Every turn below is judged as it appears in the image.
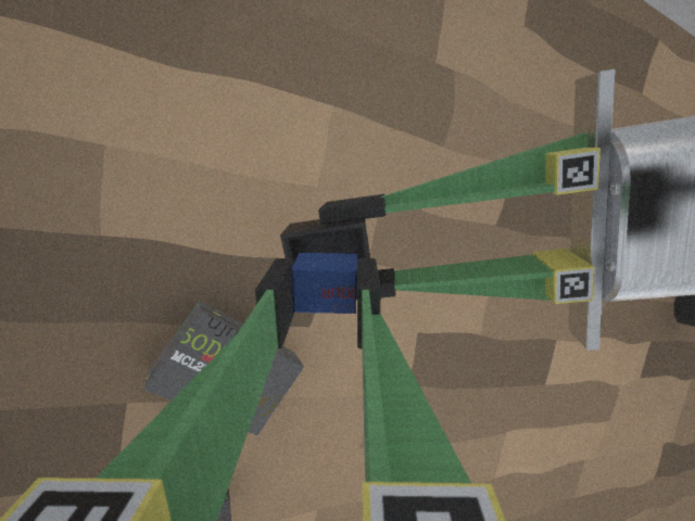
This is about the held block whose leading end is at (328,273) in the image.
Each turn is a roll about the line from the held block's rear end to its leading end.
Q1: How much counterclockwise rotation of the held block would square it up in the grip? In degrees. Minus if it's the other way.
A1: 1.4
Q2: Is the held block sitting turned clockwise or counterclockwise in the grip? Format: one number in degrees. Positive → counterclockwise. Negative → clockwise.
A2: -1.4
